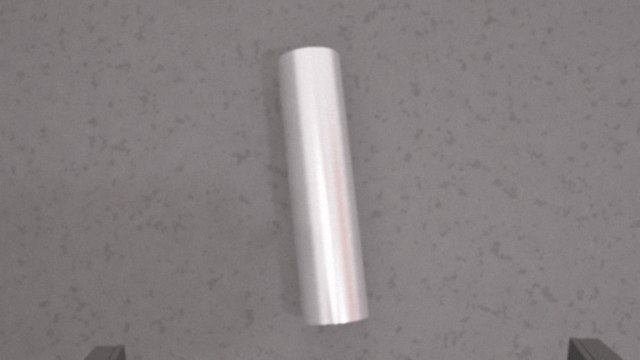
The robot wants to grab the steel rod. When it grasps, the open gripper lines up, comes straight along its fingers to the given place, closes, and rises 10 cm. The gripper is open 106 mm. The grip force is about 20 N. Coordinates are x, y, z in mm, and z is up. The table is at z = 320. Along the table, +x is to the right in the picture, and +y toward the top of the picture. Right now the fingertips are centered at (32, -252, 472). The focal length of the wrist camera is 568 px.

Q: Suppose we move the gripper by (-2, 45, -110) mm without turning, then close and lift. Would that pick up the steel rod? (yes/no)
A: no

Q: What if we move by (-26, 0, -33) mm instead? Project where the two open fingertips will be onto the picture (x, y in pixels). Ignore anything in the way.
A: (78, 336) and (433, 330)
